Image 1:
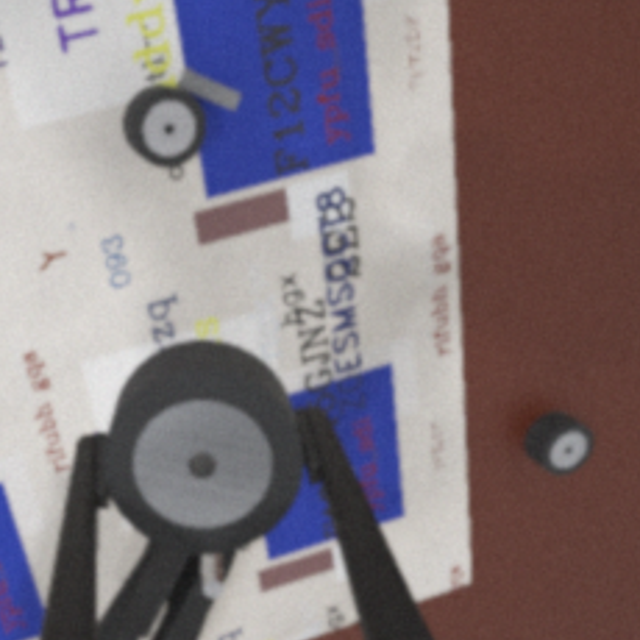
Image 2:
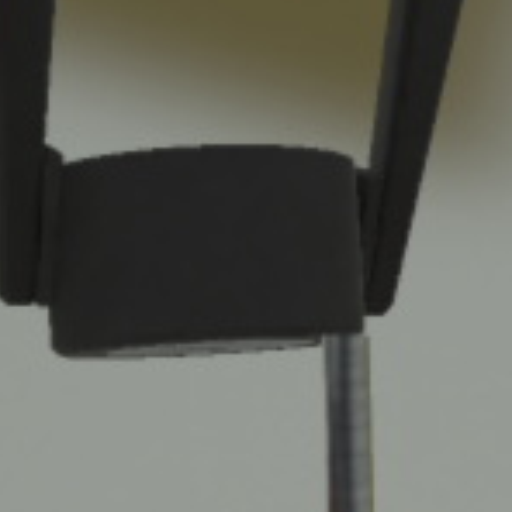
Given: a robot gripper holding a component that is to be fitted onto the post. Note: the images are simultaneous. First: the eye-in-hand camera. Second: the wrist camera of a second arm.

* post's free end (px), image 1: (213, 589)
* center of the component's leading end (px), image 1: (202, 424)
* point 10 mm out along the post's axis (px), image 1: (215, 621)
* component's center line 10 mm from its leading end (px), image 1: (202, 447)
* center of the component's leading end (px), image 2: (210, 348)
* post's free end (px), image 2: (345, 335)
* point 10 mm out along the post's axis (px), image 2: (342, 207)
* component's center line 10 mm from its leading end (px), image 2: (202, 244)
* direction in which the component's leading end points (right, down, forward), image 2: [0.06, 1.00, 0.06]
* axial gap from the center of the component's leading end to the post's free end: 0.7 mm
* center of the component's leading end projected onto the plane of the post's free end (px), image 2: (210, 354)
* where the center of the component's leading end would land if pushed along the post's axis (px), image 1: (202, 423)
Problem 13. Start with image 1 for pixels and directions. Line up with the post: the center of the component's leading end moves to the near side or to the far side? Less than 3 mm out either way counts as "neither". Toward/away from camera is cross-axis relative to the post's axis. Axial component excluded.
far side
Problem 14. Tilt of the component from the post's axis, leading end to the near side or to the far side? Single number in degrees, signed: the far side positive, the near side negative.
+1
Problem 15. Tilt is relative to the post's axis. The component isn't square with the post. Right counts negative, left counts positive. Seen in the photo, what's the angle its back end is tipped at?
2°
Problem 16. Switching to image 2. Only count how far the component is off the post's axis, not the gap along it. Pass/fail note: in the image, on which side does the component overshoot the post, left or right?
Left
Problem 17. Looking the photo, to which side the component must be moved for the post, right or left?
Right
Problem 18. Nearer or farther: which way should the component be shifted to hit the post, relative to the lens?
Nearer
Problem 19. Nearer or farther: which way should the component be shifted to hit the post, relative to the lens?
Nearer
